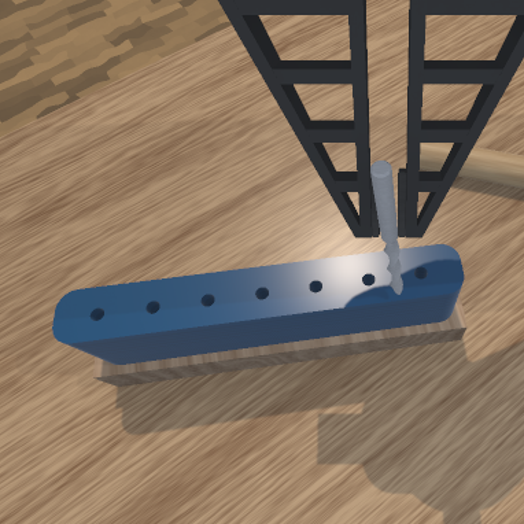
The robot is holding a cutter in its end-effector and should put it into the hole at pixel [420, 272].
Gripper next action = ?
Tilt the cutter's back end 4 deg to the right, pivoting on its bottom. Shift the cutter 9 mm to the right and 10 mm further from the camera. Then guide it straight in.
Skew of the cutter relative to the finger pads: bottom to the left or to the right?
right
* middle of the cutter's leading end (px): (396, 289)
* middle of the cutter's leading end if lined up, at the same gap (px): (421, 267)
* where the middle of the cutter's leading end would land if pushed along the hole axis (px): (396, 294)
